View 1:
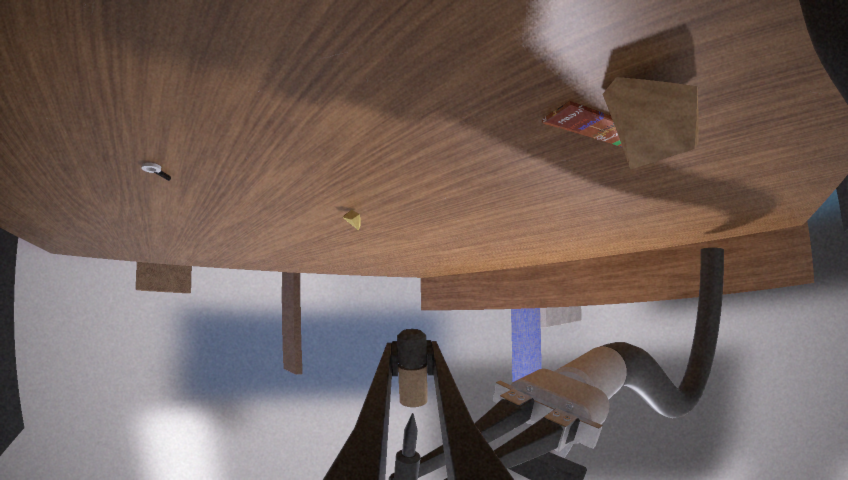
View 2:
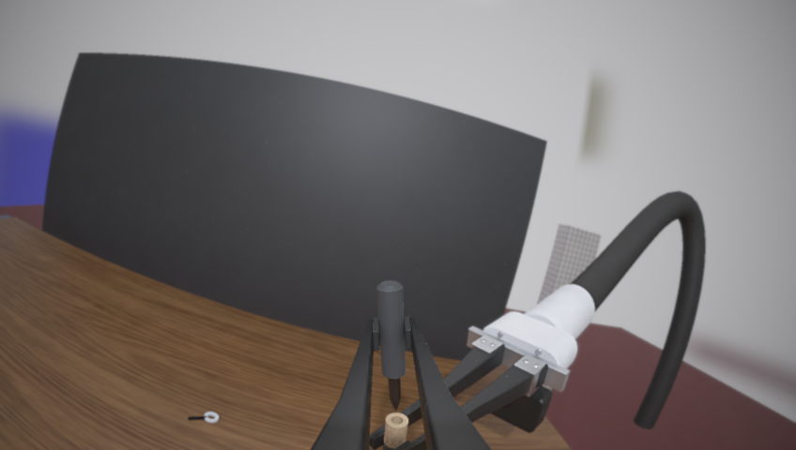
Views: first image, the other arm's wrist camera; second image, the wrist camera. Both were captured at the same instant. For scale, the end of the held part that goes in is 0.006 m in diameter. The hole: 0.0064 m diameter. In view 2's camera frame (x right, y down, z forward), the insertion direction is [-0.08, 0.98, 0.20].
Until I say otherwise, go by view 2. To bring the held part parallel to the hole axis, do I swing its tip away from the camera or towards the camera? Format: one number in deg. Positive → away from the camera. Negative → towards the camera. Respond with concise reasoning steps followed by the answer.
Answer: If it were straight, the held part would be seen about 48° from end-on
It's seen about 51° from end-on
Its tail end leans 51 - 48 = 3° away from the camera, so its tip points towards the camera
So: 3
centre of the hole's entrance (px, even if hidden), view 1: (413, 400)
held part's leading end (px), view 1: (412, 413)
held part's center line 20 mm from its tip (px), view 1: (408, 449)
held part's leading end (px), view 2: (395, 410)
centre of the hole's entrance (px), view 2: (397, 420)
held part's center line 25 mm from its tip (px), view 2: (393, 370)
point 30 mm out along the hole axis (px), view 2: (402, 375)
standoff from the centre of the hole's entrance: 6.9 mm
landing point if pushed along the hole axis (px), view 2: (394, 420)
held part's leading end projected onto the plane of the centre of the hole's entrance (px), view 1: (412, 399)
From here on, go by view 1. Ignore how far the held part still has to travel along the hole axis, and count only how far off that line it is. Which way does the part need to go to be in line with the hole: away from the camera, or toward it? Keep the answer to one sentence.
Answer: It needs to go toward the camera.
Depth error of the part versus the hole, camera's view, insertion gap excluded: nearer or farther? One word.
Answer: farther
